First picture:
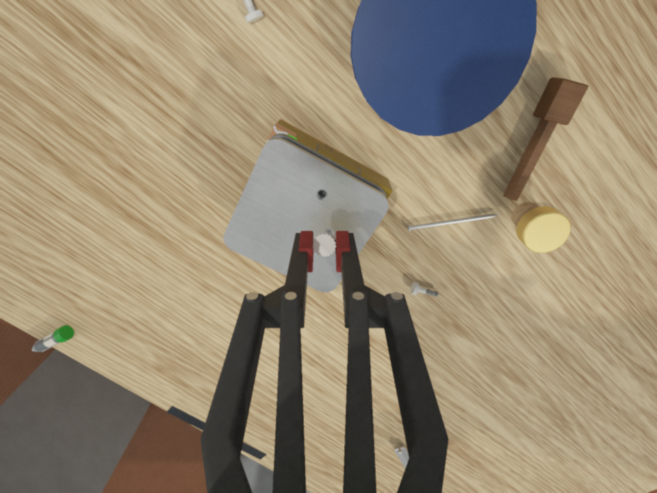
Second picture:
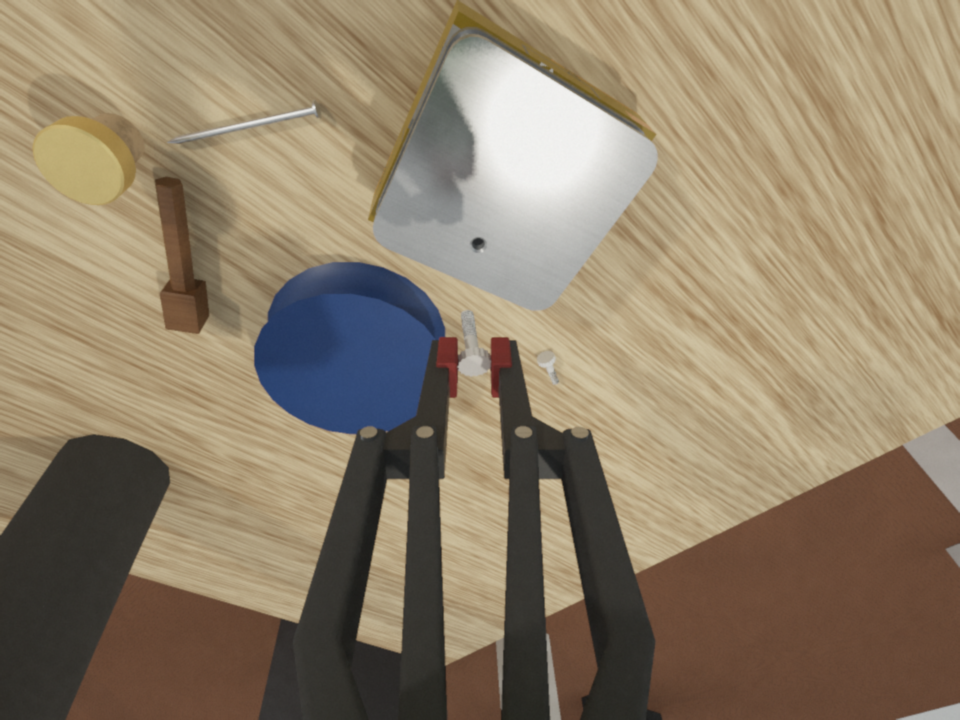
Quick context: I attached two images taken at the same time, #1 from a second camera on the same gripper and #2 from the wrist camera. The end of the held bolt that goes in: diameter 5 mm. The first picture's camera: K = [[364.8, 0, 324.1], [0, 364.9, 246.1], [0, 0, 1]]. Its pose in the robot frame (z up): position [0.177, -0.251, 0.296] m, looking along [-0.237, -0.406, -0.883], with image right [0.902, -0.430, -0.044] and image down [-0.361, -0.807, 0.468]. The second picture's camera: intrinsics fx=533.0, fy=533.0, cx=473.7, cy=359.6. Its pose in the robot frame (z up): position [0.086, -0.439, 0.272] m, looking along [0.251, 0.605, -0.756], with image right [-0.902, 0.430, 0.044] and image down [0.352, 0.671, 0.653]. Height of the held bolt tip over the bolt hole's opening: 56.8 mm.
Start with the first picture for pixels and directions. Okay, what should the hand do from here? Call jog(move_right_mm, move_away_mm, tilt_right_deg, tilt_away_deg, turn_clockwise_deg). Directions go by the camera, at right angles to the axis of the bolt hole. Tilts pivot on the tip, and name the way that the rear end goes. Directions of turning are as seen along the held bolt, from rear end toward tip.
jog(-7.3, -1.3, 5, 10, 0)
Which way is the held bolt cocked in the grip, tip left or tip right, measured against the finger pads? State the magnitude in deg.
right, 7°
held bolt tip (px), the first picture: (329, 232)
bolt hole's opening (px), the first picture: (321, 194)
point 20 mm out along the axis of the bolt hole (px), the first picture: (320, 205)
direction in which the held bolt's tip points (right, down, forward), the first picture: [0.12, -0.30, 0.95]
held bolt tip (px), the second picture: (467, 314)
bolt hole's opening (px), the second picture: (478, 245)
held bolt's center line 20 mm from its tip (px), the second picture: (473, 355)
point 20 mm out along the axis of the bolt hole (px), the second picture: (480, 267)
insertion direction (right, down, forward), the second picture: [-0.04, -0.65, 0.76]
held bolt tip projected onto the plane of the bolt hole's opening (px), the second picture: (462, 241)
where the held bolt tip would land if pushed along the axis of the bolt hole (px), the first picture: (331, 197)
